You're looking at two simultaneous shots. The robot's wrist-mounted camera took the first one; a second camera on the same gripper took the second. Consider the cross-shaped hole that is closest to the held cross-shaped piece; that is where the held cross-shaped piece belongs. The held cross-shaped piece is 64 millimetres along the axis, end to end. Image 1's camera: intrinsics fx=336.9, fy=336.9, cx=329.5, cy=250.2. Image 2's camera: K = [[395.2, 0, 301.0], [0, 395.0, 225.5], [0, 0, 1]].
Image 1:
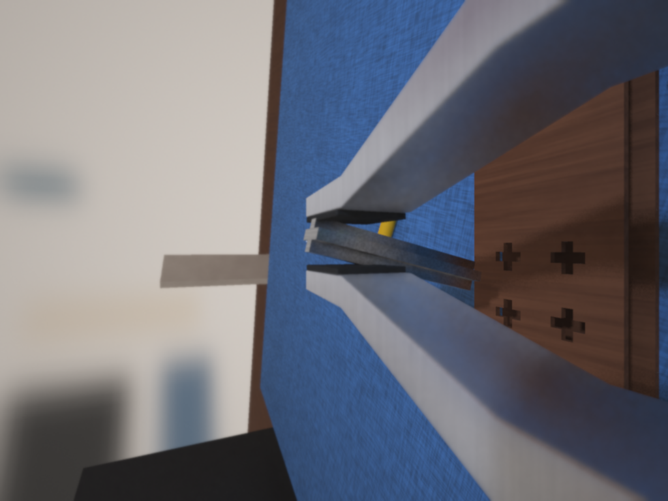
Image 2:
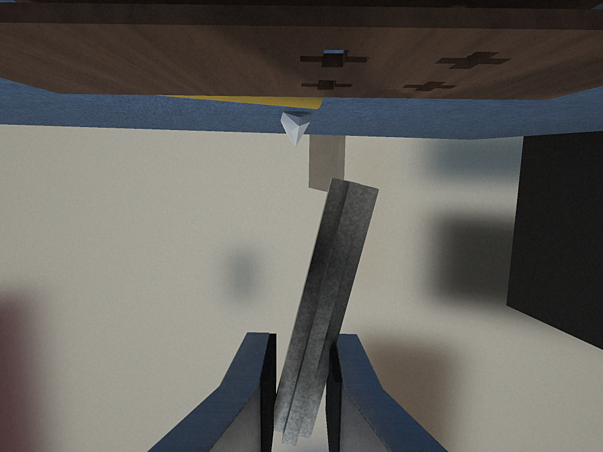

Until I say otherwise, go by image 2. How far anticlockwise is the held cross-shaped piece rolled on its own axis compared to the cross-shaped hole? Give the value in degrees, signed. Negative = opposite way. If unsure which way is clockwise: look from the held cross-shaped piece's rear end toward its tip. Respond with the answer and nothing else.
0
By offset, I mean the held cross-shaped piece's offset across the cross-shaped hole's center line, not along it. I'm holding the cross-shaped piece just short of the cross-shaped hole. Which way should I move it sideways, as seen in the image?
Left.
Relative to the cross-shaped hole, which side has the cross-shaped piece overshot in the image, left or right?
Right
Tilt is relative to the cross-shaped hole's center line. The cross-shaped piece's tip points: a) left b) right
b
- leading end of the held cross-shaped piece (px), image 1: (469, 275)
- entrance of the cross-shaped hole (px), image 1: (507, 256)
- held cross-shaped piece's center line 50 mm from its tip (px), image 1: (351, 244)
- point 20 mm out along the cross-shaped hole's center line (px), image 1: (470, 257)
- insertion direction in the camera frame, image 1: [0.91, 0.00, 0.41]
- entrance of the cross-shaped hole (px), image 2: (326, 85)
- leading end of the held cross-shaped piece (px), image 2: (354, 183)
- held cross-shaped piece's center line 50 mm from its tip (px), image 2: (302, 380)
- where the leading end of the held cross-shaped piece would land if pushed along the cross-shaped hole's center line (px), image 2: (358, 85)
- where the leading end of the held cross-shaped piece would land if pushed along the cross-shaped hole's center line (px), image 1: (509, 274)
